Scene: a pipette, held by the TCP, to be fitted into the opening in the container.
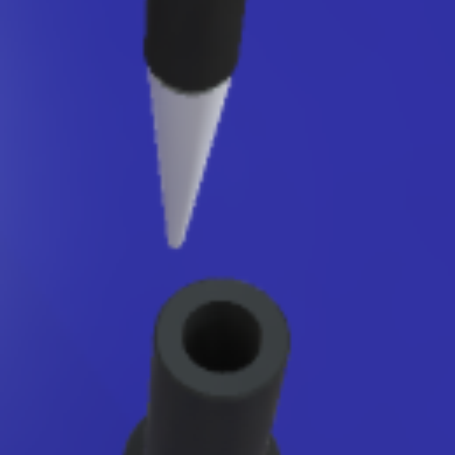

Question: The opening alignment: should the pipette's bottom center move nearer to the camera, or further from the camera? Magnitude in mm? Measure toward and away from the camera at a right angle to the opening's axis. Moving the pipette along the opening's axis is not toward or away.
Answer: nearer, 2 mm
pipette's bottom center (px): (175, 241)
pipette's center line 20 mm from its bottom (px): (185, 127)
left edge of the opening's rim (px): (181, 331)
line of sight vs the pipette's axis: 29 degrees
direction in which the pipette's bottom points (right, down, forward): [-0.08, 0.44, 0.89]
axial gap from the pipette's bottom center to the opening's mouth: 16 mm
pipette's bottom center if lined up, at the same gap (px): (233, 263)
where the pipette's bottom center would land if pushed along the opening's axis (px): (168, 315)
